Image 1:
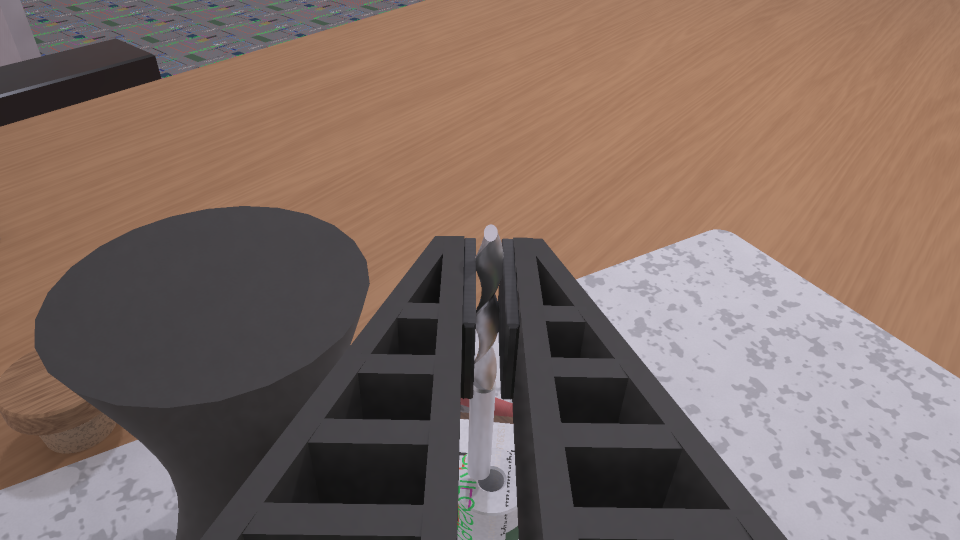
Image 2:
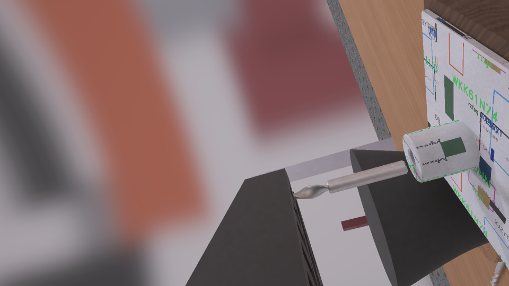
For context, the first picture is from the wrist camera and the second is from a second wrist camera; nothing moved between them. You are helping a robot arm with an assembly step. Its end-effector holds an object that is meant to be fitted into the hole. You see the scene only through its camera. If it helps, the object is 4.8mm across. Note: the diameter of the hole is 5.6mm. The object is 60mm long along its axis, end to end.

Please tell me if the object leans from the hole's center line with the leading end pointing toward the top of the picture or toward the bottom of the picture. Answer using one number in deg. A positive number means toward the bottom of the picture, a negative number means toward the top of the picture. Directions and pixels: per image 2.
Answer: 0
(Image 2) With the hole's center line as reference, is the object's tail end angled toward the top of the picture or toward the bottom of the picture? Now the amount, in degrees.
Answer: 0°
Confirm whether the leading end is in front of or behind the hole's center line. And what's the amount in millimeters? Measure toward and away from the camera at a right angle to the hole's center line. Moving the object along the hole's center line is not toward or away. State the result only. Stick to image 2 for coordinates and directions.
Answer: Behind, 1.7 mm
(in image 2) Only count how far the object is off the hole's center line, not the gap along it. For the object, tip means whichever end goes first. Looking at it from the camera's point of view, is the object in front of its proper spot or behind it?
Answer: behind
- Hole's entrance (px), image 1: [491, 478]
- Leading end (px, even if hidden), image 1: [478, 471]
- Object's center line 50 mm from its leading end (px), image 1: [488, 283]
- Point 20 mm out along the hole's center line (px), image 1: [495, 415]
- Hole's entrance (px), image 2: [411, 158]
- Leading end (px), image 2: [405, 166]
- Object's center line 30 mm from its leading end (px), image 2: [319, 189]
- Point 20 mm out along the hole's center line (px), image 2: [352, 174]
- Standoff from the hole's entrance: 2.4 mm
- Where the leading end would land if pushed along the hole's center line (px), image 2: [412, 164]
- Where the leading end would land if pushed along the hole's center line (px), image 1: [478, 478]
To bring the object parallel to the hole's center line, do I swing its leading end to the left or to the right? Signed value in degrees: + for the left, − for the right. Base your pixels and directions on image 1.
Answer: 0
